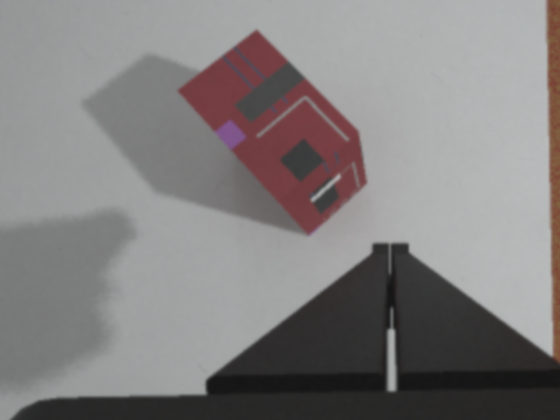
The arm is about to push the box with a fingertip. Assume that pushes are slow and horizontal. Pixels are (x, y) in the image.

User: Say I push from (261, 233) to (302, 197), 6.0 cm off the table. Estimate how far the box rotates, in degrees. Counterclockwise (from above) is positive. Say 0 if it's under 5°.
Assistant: 17
